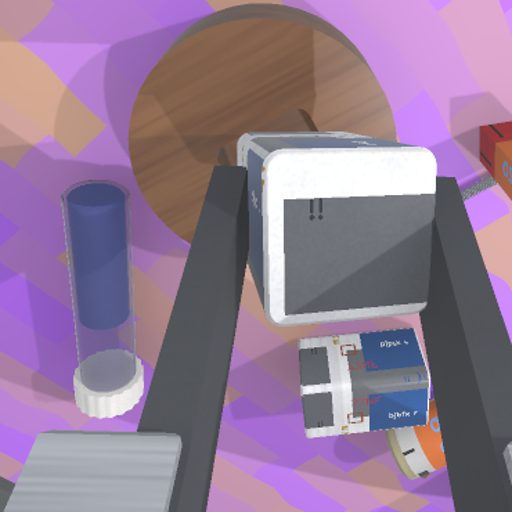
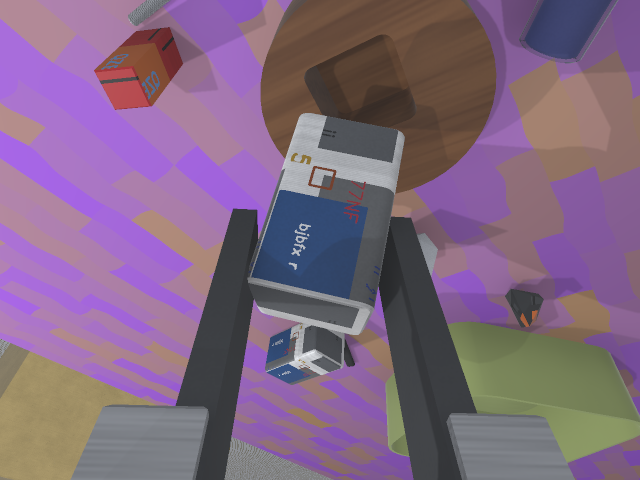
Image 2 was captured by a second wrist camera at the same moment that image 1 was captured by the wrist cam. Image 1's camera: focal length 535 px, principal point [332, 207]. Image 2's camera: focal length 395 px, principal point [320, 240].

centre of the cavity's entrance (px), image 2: [361, 94]
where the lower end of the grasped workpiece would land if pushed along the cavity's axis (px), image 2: [349, 111]
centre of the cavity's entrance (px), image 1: [282, 170]
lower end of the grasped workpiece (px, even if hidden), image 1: [297, 190]
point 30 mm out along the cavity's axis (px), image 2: [361, 136]

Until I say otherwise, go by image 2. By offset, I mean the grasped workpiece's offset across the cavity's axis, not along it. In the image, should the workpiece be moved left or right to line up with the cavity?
Right

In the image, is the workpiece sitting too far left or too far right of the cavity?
Left
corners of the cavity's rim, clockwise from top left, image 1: [211, 152], [303, 103], [349, 186], [264, 228]

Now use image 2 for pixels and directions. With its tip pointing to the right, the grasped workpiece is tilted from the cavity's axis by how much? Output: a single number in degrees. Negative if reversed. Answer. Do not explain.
10

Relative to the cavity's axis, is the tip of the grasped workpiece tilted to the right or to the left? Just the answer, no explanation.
right
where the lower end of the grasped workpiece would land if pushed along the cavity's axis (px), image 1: [294, 150]

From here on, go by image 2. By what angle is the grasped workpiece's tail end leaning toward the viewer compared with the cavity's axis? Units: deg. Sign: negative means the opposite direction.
-17

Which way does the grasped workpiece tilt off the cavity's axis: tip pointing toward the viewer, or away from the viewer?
toward

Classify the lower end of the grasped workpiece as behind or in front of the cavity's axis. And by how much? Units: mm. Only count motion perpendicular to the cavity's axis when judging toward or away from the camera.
7.0 mm behind

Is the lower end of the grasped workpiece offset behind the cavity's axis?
yes
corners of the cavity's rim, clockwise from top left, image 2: [300, 72], [389, 29], [419, 115], [339, 146]
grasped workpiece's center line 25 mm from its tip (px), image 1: [315, 205]
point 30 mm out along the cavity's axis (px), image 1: [284, 212]
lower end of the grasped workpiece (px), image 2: [348, 153]

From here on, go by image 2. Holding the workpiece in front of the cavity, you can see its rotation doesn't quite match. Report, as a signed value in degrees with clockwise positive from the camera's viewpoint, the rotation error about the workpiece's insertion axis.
+30 degrees

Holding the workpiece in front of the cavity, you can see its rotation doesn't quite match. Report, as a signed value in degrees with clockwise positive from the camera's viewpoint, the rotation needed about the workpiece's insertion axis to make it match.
-30 degrees
